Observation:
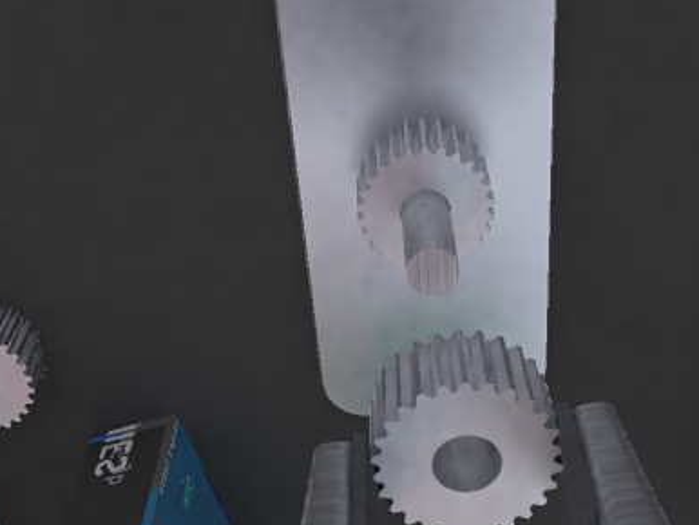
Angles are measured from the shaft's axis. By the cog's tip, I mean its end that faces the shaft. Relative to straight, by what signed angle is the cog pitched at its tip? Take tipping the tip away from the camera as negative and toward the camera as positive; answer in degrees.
-2°

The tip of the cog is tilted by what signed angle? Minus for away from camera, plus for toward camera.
-2°

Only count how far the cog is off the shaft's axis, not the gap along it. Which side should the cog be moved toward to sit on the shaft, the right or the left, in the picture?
left

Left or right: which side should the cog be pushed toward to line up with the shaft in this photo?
left

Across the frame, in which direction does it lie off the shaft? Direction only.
right

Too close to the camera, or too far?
Too far.

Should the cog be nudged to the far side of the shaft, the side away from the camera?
No

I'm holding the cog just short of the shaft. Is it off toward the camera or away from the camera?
It's off away from the camera.
